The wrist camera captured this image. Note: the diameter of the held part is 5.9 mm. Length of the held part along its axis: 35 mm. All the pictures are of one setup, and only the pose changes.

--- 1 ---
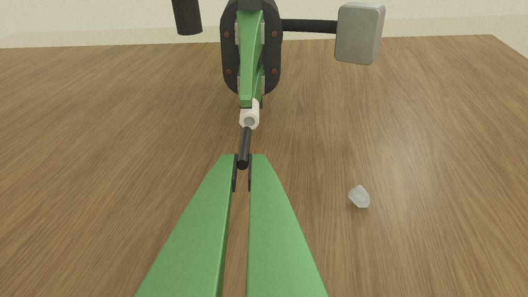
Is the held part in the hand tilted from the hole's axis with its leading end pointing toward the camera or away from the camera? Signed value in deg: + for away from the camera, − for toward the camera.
2

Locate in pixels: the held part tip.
[246, 131]

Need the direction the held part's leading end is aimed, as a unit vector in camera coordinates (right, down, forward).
[0.02, -0.49, 0.87]

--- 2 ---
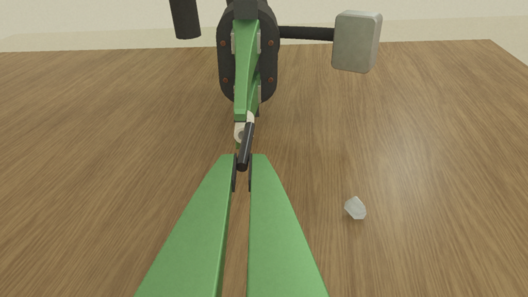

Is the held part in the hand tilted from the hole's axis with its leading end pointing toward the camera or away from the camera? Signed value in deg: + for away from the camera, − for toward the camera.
-6

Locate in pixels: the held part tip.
[249, 125]

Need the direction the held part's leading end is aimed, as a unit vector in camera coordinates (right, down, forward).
[0.08, -0.60, 0.79]
